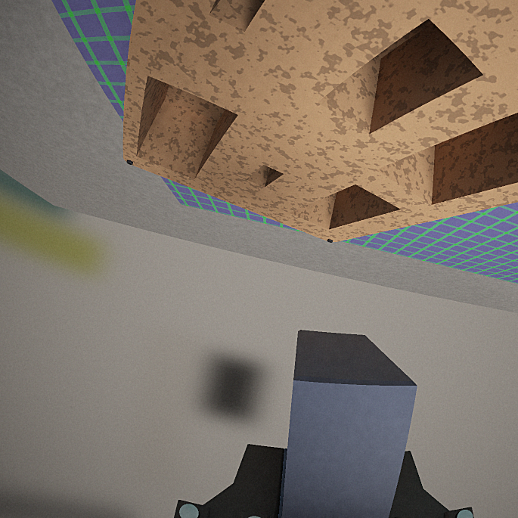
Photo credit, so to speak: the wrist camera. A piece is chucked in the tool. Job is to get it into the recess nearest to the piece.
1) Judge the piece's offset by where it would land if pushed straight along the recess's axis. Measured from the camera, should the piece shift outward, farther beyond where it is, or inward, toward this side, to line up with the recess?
Inward
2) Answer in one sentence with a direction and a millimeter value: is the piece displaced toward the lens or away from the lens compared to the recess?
It is displaced 9.0 mm away from the lens.
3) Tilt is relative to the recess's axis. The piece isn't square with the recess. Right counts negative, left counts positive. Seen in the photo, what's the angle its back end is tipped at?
-5°
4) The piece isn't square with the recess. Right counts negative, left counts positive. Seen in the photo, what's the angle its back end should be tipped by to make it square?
5°
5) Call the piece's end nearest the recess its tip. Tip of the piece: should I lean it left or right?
Right.
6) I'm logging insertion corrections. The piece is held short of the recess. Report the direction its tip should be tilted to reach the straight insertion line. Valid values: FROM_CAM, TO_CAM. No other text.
FROM_CAM
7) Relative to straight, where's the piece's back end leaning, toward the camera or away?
It's leaning away from the camera.
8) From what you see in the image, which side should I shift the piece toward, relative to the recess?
The right
